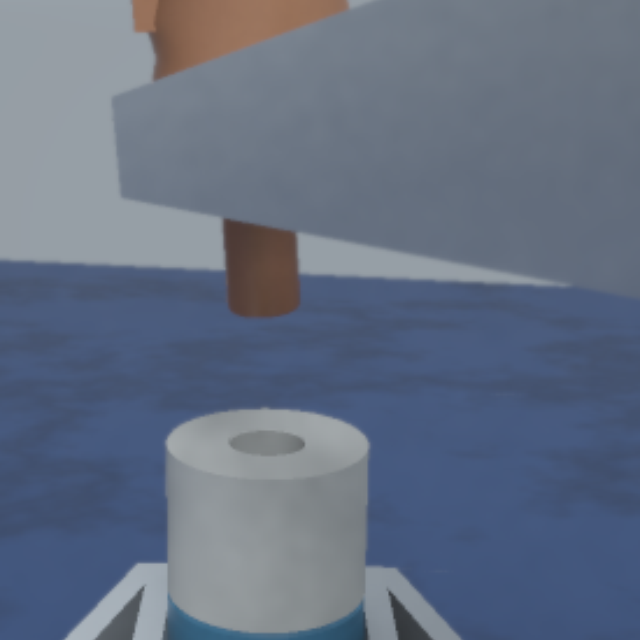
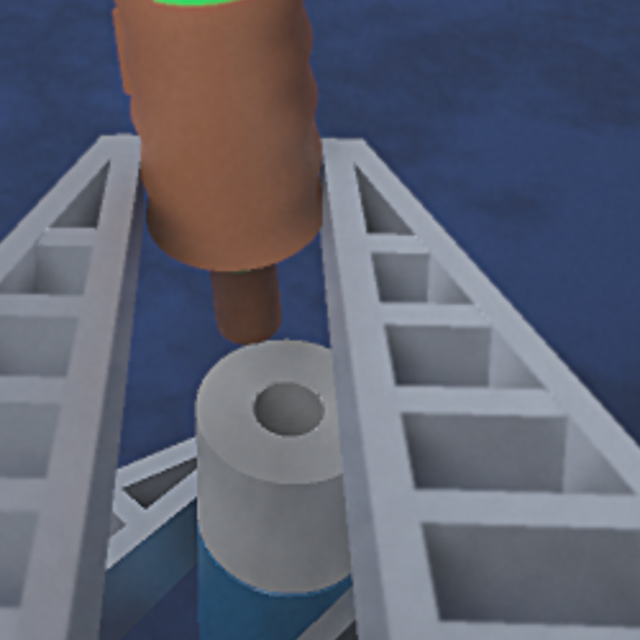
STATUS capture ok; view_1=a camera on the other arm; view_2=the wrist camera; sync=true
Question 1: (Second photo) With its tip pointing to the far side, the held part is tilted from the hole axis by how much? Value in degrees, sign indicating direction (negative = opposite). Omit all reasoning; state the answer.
0
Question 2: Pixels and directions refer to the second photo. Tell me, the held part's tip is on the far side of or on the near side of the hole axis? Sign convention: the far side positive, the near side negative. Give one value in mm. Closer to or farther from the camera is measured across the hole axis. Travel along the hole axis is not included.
-4
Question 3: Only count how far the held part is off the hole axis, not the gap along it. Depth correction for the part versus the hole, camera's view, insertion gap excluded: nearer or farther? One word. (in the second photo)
farther
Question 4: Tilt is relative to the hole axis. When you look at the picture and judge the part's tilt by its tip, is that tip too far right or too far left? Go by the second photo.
The tip is too far right.
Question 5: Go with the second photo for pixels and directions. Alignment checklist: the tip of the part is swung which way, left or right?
right
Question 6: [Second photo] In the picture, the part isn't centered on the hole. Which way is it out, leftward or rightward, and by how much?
Leftward, 4 mm
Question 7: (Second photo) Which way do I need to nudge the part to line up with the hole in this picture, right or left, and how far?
Right, 4 mm
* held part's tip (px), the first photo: [264, 306]
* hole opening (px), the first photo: [267, 441]
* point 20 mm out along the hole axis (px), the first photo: [269, 227]
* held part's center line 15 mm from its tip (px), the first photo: [254, 134]
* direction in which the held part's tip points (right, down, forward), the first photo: [0.06, 0.96, 0.26]
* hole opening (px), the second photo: [288, 407]
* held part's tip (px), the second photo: [249, 321]
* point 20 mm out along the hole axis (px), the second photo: [291, 245]
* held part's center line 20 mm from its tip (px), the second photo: [229, 144]
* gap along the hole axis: 14 mm
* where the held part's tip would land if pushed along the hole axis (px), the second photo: [249, 436]
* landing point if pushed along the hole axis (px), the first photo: [262, 462]
